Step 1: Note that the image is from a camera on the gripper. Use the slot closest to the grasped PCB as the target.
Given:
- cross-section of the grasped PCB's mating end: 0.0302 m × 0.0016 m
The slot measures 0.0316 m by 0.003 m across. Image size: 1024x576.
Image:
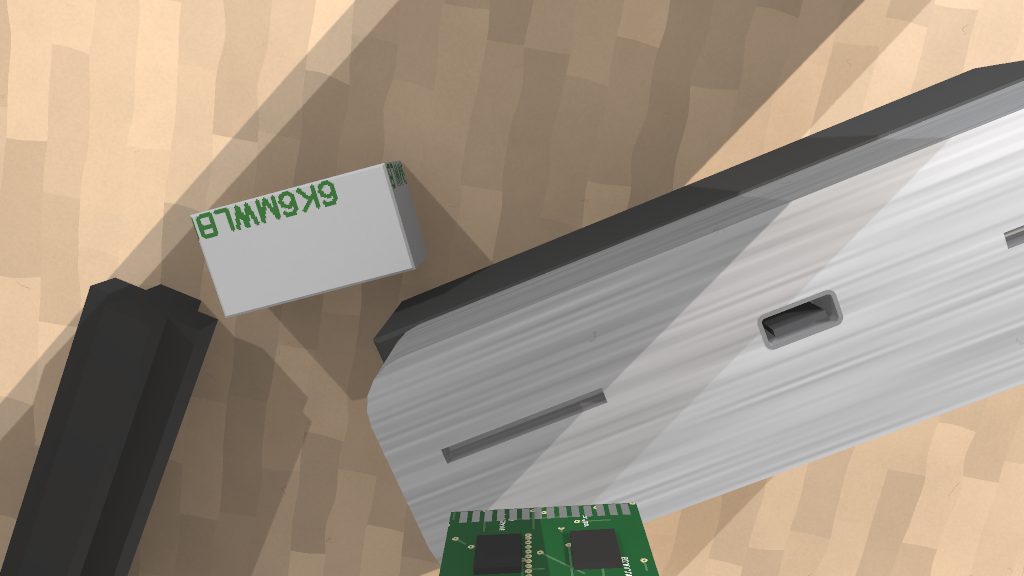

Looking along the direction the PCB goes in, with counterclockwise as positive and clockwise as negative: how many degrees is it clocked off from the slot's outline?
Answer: -19°
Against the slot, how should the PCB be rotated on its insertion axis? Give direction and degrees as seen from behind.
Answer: Anticlockwise 19°
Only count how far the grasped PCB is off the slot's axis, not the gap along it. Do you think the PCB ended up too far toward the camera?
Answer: No
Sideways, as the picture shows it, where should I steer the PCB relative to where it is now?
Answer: Further left
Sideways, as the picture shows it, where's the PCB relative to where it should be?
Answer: Too far right
